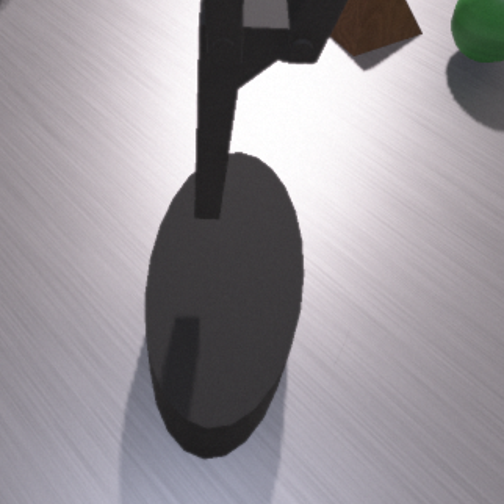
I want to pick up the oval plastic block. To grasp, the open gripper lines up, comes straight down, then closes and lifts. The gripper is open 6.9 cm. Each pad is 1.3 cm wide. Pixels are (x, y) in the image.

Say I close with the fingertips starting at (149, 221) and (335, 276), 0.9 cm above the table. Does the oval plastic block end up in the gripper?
Yes.
